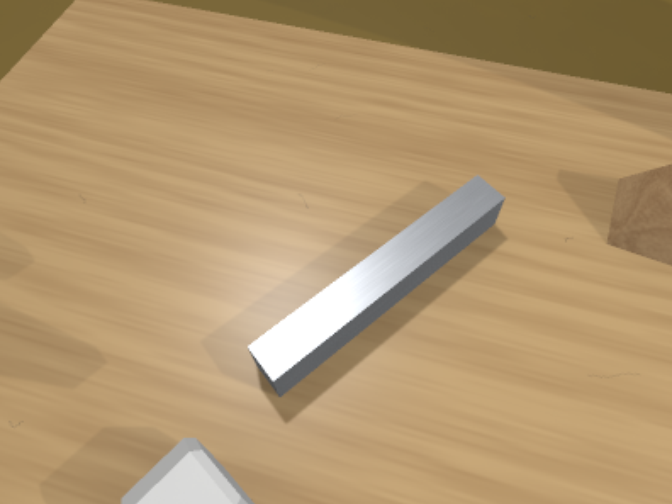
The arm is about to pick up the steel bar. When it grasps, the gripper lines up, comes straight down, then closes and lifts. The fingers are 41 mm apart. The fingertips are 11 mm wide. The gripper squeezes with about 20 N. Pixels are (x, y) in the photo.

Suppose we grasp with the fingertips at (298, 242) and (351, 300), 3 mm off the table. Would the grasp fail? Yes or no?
Yes
